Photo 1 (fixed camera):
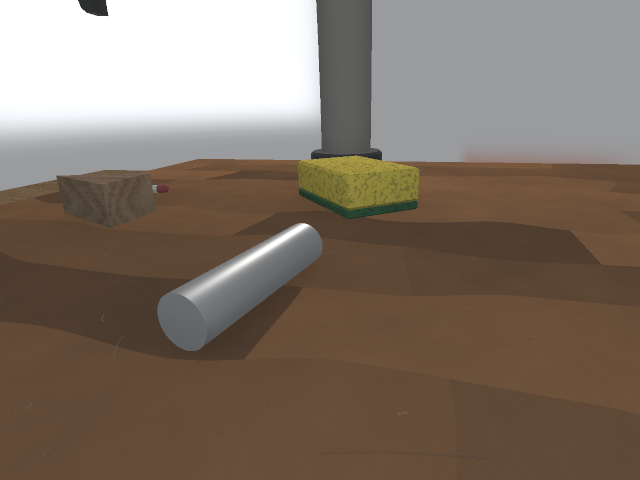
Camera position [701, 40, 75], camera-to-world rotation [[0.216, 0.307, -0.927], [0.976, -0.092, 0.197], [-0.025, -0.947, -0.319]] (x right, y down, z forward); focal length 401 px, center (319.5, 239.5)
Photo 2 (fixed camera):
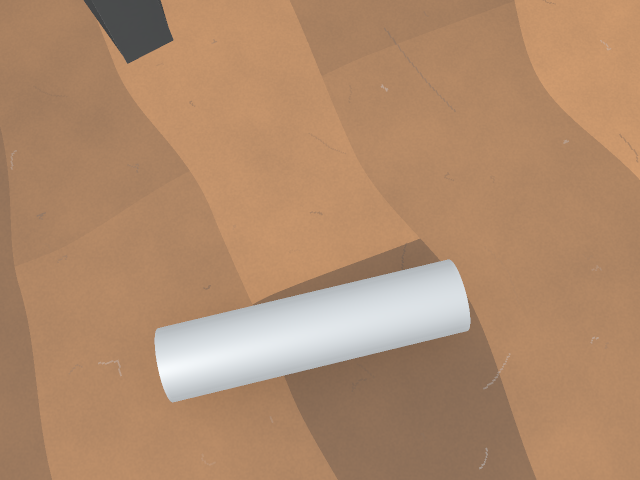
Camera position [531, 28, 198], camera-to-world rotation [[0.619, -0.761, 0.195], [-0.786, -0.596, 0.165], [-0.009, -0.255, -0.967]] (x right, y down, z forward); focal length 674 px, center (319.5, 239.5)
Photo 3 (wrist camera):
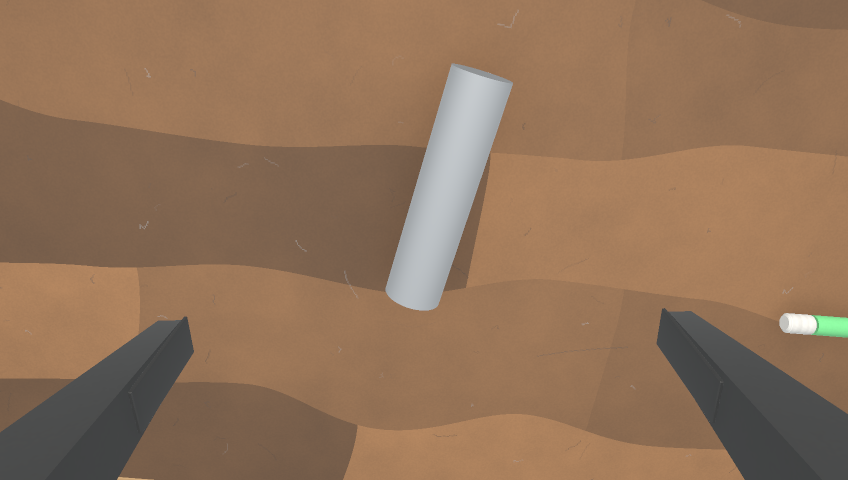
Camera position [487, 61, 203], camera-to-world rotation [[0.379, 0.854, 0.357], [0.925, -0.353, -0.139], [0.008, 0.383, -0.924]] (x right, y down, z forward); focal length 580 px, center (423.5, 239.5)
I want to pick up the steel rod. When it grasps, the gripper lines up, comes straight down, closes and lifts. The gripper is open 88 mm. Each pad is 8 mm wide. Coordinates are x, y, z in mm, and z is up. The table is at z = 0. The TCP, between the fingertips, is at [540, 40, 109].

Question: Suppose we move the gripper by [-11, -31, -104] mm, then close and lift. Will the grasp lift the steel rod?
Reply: No.
